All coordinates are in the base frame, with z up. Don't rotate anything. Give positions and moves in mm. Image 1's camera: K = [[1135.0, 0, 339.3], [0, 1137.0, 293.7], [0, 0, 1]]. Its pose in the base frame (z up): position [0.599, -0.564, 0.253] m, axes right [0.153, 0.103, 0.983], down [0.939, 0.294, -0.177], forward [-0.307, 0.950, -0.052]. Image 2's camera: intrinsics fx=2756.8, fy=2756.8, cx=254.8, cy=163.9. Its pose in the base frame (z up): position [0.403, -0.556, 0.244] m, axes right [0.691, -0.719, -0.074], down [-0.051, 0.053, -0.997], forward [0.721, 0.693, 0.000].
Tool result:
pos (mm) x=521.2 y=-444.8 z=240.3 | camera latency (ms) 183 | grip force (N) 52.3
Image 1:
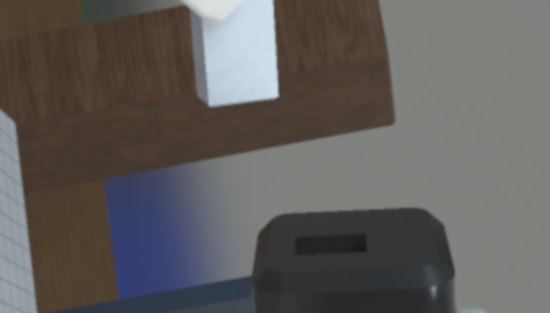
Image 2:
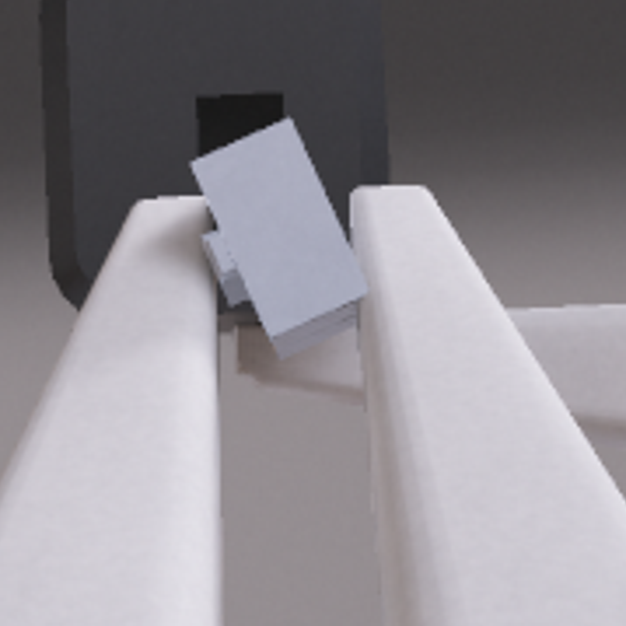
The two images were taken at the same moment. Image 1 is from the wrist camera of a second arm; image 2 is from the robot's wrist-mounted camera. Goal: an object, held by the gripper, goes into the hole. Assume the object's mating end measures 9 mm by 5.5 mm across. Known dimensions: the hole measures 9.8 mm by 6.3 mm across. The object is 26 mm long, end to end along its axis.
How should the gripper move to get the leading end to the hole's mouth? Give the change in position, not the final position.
x=14.9 y=17.9 z=7.7
